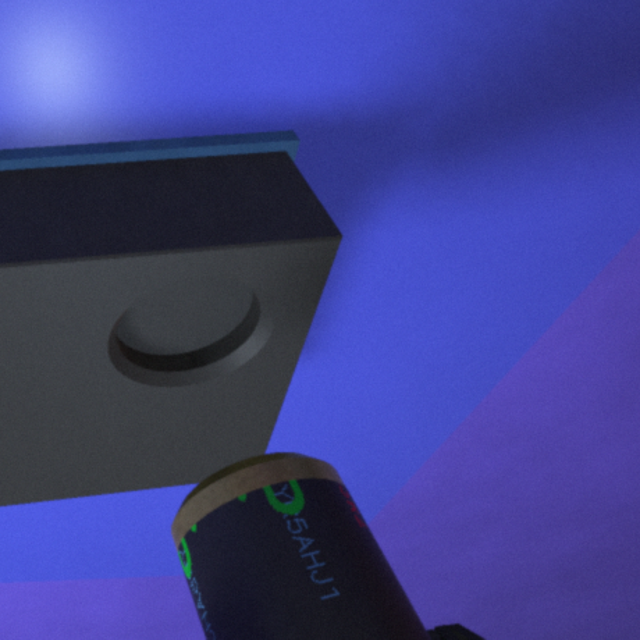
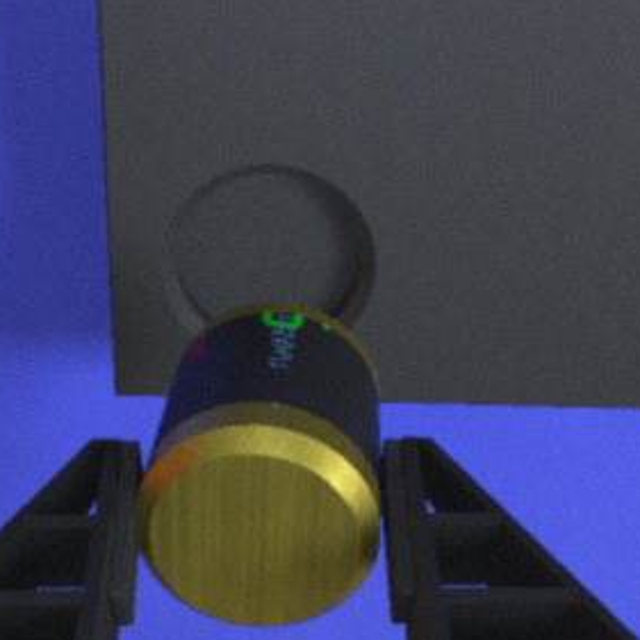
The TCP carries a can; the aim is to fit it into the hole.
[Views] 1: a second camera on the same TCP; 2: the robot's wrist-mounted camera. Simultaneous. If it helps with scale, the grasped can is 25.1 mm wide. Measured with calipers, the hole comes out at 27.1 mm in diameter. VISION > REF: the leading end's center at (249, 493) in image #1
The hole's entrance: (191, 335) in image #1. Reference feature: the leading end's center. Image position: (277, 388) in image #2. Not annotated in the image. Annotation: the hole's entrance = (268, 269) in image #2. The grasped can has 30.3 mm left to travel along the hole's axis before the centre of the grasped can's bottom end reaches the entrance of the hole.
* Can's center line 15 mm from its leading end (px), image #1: (300, 610)
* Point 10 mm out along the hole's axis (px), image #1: (208, 383)
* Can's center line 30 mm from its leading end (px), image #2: (256, 529)
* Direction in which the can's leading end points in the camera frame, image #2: [0.07, -0.52, 0.85]
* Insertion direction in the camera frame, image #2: [-0.01, -0.53, 0.85]
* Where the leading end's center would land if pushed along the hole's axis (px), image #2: (274, 288)
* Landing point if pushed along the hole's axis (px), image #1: (188, 325)
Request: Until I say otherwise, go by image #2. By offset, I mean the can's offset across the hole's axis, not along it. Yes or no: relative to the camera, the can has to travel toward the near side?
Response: Yes
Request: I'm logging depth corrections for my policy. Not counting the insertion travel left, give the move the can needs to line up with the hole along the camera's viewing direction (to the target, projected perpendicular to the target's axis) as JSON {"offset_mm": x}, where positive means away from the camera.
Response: {"offset_mm": -3.0}
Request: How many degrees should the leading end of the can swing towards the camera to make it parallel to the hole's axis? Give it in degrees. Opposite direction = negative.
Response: 0
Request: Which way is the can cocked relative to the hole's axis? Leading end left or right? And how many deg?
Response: Right, 5°
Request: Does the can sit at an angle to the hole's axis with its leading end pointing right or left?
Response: Right
